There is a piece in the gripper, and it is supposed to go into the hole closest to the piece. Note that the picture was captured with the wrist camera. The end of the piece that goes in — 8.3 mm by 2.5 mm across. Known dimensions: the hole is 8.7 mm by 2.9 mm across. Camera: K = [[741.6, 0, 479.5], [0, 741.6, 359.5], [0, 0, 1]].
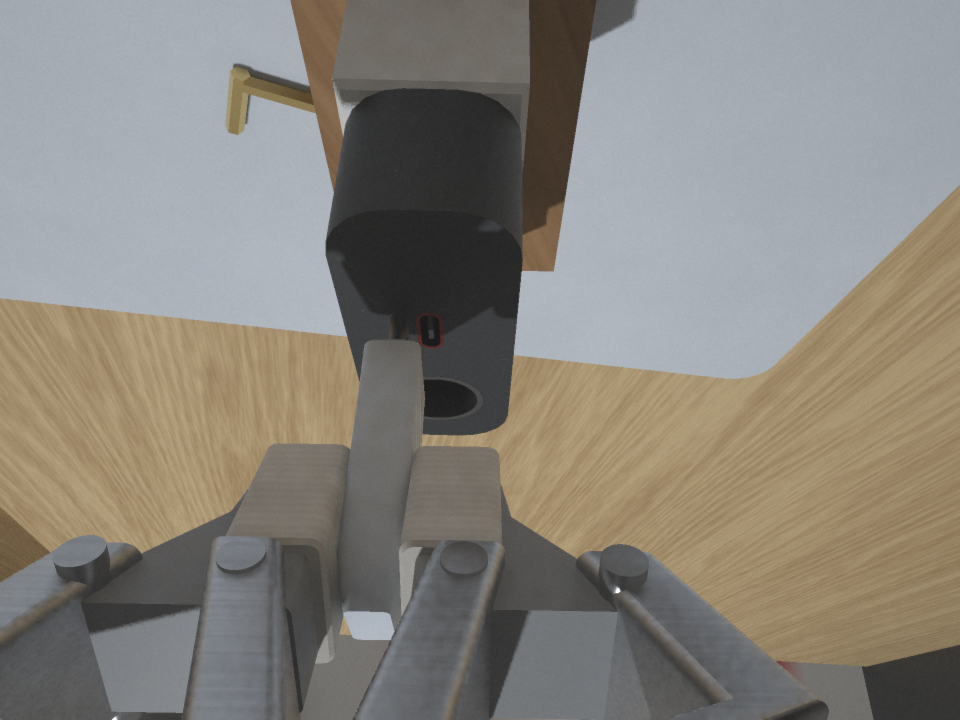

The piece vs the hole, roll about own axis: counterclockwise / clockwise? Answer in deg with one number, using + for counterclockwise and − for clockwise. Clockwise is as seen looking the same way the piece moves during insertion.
0

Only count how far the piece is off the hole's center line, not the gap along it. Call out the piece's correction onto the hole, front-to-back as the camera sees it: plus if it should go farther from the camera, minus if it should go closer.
+3 mm

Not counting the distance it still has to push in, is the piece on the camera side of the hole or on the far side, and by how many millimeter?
On the camera side, 3 mm.

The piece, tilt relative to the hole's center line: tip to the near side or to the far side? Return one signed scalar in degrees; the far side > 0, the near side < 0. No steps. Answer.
+7

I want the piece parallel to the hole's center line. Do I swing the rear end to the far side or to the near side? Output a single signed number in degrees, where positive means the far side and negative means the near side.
+7

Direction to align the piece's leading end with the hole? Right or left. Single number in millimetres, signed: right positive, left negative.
+4

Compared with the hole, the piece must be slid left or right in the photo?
Right

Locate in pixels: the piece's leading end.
[400, 331]

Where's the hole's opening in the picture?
[430, 331]

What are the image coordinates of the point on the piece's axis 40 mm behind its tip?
[372, 605]

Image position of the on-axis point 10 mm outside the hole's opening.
[426, 389]

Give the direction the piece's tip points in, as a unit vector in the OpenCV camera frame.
[0.01, -0.80, 0.60]

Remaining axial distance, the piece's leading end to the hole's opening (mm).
2 mm

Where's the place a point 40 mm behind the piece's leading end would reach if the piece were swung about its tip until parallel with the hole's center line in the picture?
[373, 616]

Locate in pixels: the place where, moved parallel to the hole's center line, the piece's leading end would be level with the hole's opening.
[401, 319]

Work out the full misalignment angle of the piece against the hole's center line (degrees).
7°
